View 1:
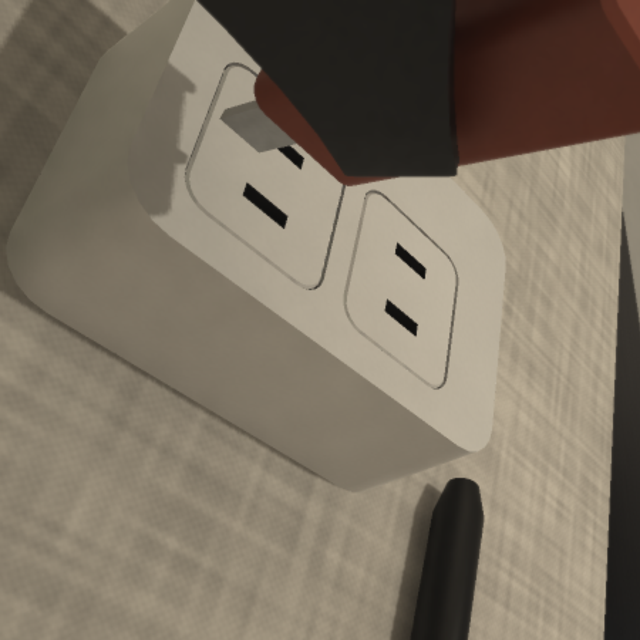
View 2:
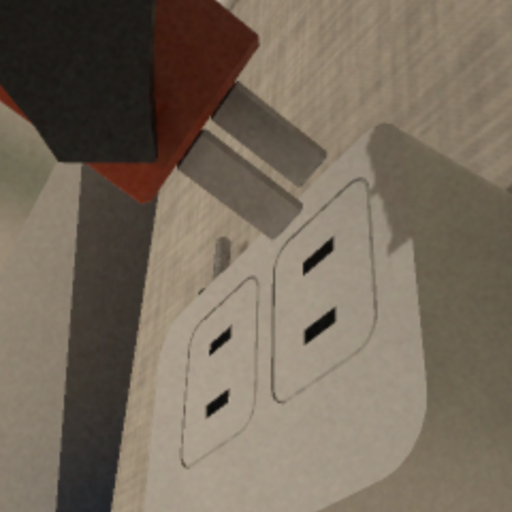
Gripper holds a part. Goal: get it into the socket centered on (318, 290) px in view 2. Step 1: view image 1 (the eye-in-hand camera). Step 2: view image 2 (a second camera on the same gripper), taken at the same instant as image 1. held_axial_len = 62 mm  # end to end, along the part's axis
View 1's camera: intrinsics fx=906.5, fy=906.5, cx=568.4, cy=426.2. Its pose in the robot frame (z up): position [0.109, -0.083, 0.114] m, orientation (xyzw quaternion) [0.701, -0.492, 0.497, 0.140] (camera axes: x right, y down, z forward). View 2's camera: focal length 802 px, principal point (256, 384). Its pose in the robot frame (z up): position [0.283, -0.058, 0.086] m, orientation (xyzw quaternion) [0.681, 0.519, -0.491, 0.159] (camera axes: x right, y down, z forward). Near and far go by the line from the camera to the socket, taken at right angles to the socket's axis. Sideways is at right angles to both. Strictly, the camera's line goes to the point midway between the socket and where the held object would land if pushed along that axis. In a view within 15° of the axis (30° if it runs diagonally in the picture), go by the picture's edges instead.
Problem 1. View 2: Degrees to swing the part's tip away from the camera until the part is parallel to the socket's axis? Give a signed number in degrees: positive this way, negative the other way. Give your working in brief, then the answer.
If it were straight, the part would be seen about 64° from end-on
It's seen about 82° from end-on
Its rear end leans 82 - 64 = 18° away from the camera, so its tip points toward the camera
Final answer: +18

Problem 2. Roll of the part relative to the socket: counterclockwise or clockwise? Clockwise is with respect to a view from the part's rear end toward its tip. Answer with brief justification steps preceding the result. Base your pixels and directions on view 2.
Across its tip, its midline runs from (289, 211) to (316, 181)
Matched to the socket, that would run from (289, 210) to (315, 181)
So it's rolled about 2° counterclockwise
Final answer: counterclockwise

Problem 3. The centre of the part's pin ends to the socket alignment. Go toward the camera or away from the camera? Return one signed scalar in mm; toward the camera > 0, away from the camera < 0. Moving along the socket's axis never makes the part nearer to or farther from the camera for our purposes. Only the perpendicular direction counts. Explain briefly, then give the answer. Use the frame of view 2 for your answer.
View 2: tip at (302, 196), socket at (318, 290)
View 1: tip at (261, 93), socket at (275, 175)
Let g be the gap along the axis, d the offset away from view 2's camera, and s the offset downward in view 2
s ≈ -10.6 mm
In view 2 it looks 6.9 mm out along the axis: 0.87 g + 0.49 d + 0.03 s = 6.9
In view 1 it looks -9.2 mm across the axis (down is positive): 0.93 d + 0.36 s = -9.2
Solving: g = 11.6 mm, d = -5.8 mm
Final answer: -5.8

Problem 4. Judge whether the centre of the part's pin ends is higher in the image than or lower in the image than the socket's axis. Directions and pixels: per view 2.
higher

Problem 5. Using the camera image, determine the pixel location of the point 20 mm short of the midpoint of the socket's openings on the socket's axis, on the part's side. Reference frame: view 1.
(376, 113)

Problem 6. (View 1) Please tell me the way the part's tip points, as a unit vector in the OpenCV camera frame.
[-0.80, -0.04, 0.60]

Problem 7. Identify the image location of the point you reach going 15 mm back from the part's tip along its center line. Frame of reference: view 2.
(209, 124)

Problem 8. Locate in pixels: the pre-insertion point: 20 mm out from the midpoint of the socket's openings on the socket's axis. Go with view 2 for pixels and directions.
(200, 238)

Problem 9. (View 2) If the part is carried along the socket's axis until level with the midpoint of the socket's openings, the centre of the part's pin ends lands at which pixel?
(370, 230)

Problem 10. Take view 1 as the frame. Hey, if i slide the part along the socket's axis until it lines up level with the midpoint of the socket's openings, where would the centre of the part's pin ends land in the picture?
(203, 133)
